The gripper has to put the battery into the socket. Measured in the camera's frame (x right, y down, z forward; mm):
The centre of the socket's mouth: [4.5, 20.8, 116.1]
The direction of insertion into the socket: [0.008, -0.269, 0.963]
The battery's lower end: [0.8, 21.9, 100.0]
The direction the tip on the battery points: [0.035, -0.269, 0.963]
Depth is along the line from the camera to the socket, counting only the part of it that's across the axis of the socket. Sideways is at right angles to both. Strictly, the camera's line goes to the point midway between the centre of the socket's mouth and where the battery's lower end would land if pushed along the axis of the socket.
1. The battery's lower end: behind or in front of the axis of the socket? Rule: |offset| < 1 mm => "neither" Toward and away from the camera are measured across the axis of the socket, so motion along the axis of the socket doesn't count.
in front
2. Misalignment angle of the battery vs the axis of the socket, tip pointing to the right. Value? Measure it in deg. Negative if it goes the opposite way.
2
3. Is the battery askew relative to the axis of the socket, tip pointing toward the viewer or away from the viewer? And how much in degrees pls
0°
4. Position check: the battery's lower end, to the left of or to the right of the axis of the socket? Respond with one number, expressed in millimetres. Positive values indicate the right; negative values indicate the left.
-3.4
